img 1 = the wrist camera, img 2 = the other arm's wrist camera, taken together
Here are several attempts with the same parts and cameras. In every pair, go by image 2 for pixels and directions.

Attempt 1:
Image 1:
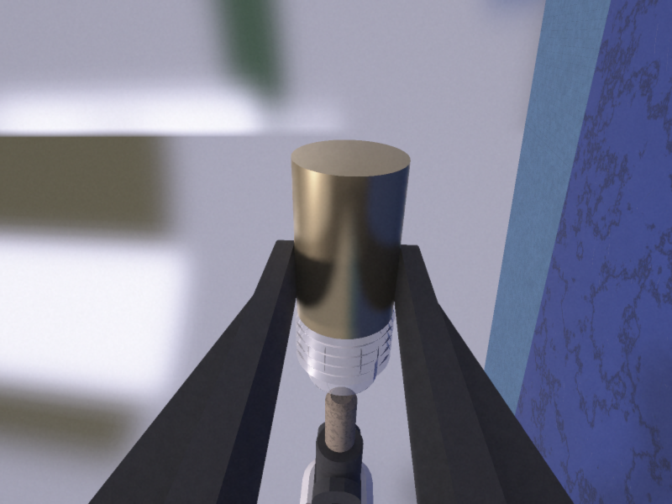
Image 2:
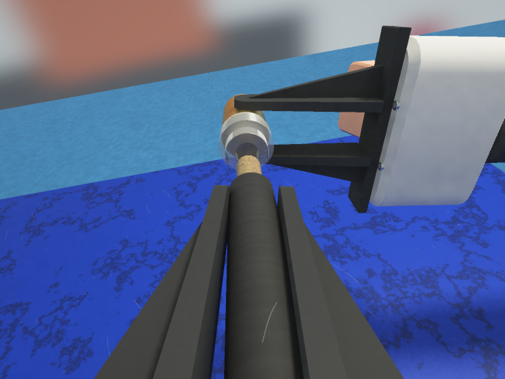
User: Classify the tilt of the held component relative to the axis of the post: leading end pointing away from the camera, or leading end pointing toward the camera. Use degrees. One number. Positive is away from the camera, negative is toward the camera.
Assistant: 0

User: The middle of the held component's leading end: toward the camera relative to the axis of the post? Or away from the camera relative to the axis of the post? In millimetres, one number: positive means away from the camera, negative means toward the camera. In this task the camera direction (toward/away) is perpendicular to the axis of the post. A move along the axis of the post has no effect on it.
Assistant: 0

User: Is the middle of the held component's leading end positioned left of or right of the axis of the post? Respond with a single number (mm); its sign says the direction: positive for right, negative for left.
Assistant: 0

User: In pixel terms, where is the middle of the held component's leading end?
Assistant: [247, 153]

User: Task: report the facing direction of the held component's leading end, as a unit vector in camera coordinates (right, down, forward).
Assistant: [0.06, 0.52, -0.85]

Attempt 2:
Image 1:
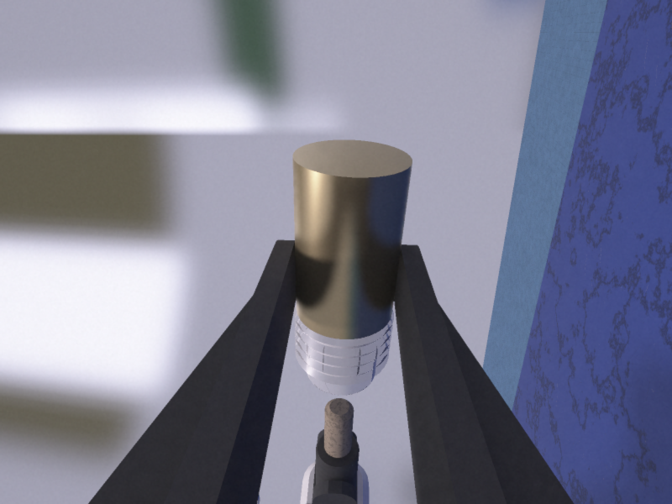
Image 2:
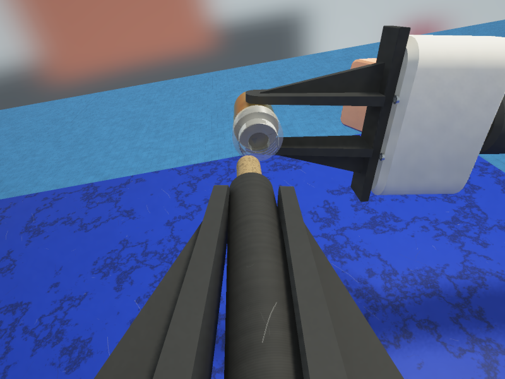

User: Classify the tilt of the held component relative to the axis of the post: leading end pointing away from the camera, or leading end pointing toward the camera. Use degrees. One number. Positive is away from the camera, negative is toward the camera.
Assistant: -1

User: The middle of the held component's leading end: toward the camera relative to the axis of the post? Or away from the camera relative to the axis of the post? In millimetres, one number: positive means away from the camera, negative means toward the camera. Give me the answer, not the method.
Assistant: 1

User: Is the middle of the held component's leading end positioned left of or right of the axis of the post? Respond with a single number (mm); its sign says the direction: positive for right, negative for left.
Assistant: 6

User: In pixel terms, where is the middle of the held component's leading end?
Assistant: [259, 143]

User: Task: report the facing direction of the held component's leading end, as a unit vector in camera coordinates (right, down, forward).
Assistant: [0.06, 0.51, -0.86]

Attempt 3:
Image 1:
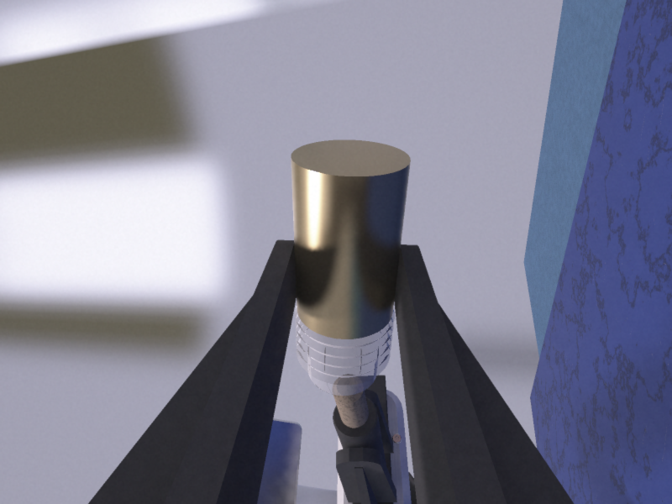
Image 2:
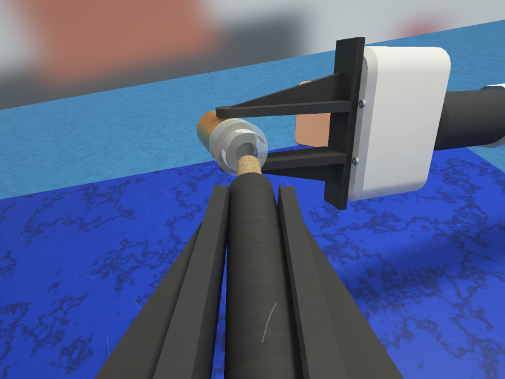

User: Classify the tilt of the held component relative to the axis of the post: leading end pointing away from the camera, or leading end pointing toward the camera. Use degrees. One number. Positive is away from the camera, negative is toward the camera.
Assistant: -7

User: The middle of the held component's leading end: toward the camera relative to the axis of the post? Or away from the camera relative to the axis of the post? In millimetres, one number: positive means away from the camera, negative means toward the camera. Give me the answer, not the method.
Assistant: 0

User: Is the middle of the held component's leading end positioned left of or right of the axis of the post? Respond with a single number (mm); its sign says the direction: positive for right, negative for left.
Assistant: 0

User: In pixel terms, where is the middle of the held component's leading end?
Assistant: [247, 154]

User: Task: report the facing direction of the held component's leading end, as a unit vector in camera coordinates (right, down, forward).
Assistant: [0.33, 0.36, -0.87]
